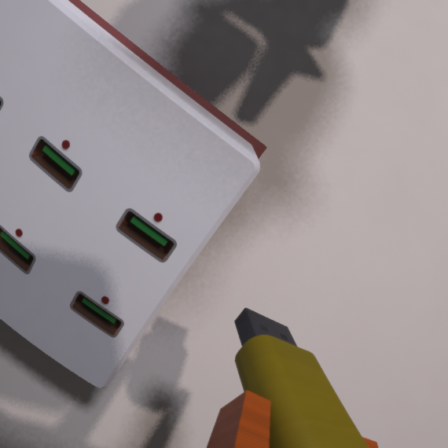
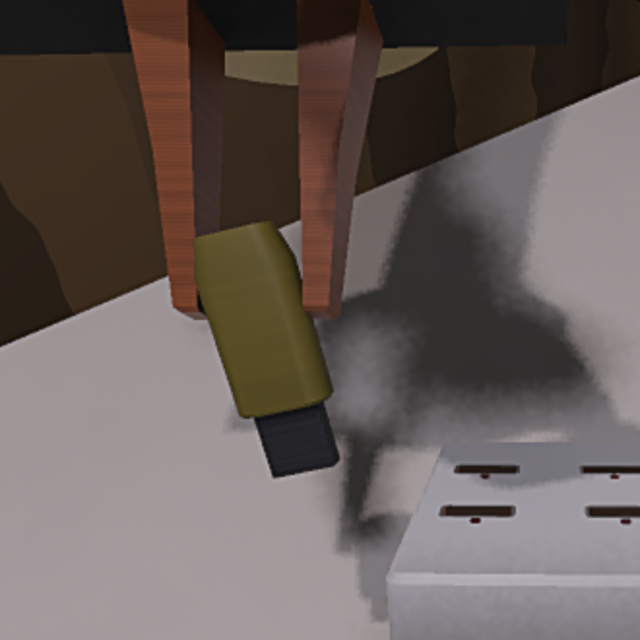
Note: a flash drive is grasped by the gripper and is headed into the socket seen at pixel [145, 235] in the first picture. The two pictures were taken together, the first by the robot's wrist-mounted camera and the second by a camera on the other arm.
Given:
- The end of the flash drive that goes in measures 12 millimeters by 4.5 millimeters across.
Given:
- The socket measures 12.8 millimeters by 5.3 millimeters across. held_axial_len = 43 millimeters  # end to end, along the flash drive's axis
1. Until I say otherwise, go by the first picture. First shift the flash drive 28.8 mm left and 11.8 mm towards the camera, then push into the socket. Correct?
No. Swing the flash drive's back end 10.5° left and 5.4° towards the camera, pivoting on its tip. Then make that move, and push it straight in.

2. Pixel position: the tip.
(261, 324)

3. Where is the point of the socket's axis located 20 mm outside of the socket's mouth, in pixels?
(122, 269)

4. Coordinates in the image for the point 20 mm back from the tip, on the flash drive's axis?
(288, 387)

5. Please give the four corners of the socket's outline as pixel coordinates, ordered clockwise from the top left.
(129, 209), (175, 243), (163, 260), (117, 228)

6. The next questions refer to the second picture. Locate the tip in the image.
(307, 469)

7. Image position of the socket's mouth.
(477, 511)

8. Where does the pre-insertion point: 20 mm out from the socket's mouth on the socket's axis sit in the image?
(475, 405)

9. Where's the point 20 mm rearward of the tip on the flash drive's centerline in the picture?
(274, 362)

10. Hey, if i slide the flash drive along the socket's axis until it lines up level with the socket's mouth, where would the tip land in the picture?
(311, 511)

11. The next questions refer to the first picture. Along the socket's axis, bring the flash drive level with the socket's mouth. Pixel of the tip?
(258, 307)
